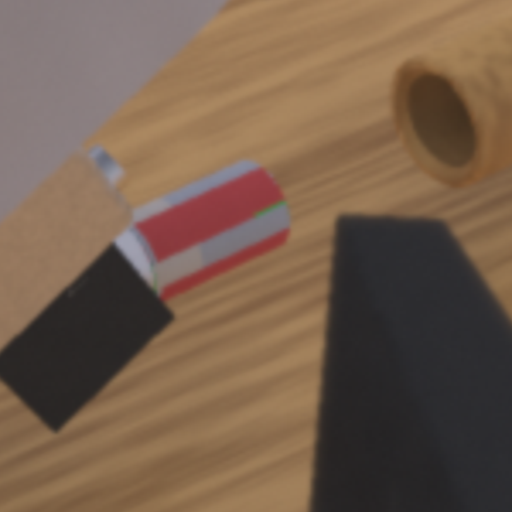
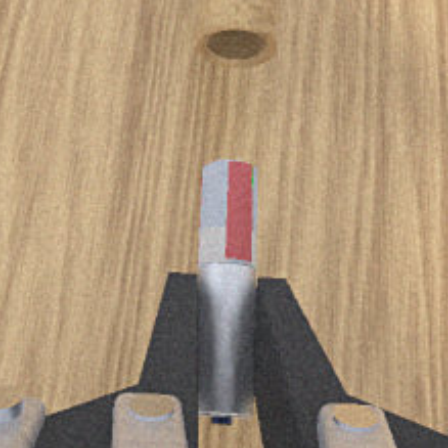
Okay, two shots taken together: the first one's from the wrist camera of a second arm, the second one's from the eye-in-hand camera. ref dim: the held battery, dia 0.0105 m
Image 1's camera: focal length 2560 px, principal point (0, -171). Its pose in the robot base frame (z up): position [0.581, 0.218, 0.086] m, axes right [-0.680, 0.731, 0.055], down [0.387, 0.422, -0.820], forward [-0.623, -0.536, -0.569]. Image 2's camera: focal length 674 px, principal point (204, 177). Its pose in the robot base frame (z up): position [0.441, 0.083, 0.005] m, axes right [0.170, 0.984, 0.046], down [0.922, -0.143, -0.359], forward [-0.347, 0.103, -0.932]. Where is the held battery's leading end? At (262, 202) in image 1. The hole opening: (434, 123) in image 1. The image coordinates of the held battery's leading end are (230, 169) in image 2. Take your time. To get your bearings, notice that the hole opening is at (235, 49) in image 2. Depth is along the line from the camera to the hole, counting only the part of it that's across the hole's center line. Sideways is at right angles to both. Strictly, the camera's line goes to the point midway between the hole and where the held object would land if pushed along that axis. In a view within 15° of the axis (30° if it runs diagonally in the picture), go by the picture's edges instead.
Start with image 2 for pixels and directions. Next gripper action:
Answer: It's lined up and straight, so slide it straight in.
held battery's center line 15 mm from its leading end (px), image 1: (158, 251)
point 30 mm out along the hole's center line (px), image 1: (238, 214)
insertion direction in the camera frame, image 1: [0.82, -0.29, 0.49]
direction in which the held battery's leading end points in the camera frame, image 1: [0.82, -0.29, 0.49]
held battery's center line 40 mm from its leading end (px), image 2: (222, 391)
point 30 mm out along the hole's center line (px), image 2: (231, 188)
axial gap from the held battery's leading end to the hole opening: 26.2 mm
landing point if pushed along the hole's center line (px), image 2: (234, 49)
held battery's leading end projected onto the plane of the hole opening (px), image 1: (432, 123)
